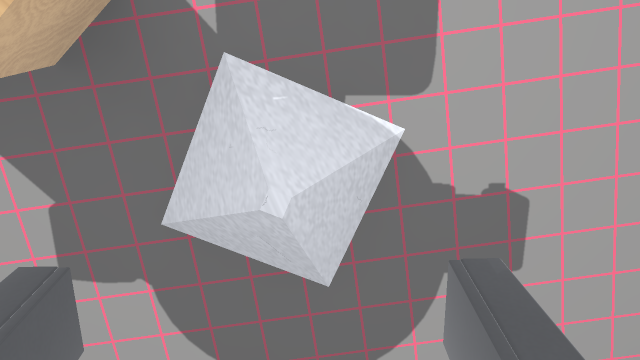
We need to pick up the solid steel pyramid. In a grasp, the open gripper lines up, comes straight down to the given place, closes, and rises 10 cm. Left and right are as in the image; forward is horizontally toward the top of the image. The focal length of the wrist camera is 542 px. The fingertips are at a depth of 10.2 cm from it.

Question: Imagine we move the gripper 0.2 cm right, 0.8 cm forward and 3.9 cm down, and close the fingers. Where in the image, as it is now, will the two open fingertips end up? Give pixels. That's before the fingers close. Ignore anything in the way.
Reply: (146, 196) and (420, 192)

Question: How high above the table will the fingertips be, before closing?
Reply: 1.7 cm

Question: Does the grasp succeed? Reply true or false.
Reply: false
